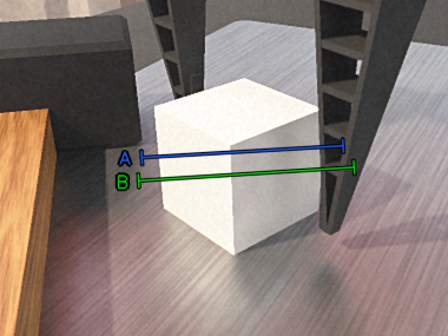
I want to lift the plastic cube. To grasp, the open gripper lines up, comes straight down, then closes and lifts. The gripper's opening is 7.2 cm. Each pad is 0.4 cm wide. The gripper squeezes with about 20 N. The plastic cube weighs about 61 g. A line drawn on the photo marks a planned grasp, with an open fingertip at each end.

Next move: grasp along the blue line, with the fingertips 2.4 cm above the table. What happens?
It's held firmly, and lifts cleanly.
